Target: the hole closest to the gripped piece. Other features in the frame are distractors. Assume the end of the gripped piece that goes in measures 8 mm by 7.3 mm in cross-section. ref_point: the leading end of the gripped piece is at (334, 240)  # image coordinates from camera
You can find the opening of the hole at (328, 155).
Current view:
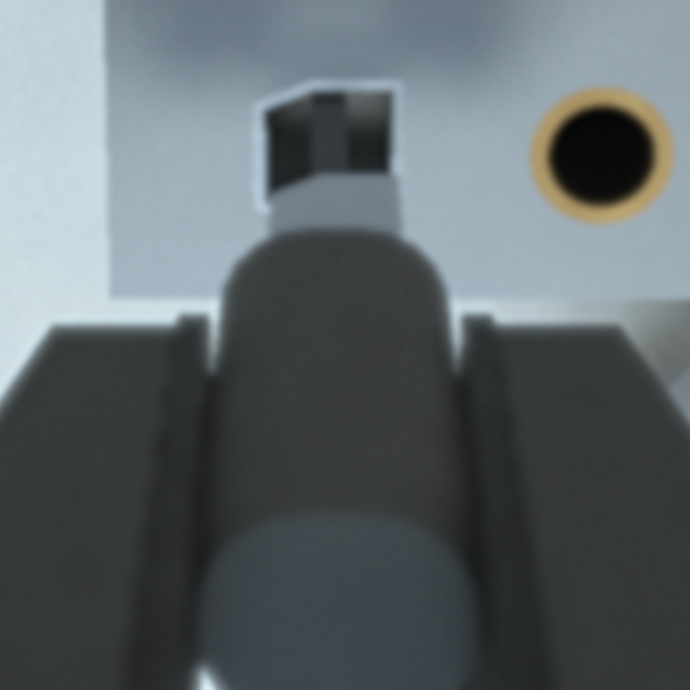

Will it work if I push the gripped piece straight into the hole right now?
Yes. It's lined up and straight, so guide it straight in.
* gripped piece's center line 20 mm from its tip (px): (335, 382)
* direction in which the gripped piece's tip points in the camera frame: [0.00, -0.23, 0.97]
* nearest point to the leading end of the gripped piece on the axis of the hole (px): (328, 240)
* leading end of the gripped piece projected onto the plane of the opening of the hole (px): (333, 155)
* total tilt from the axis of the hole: 0 degrees
